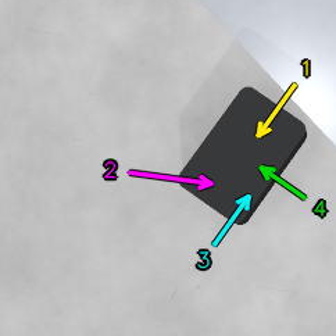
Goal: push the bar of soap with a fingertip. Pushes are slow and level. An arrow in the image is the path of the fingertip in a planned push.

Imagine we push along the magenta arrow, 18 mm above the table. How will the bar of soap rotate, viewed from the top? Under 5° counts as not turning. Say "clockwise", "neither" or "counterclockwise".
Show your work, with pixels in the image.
The push goes from (130, 172) to (211, 183).
In the image, it goes mostly right.
The center of mass is at (244, 156).
The push's line passes below the center of mass.
Pushing right, below the center of mass, turns it counterclockwise.
Answer: counterclockwise
